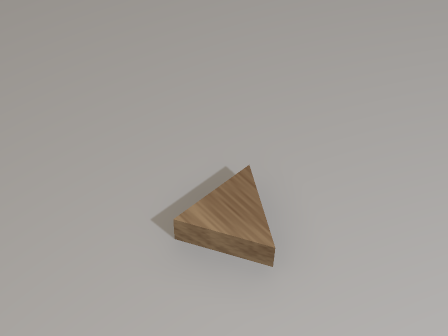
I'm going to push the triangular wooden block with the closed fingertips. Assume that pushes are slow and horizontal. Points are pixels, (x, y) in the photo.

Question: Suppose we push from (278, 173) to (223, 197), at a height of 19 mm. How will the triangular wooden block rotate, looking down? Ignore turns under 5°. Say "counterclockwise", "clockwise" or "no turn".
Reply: counterclockwise
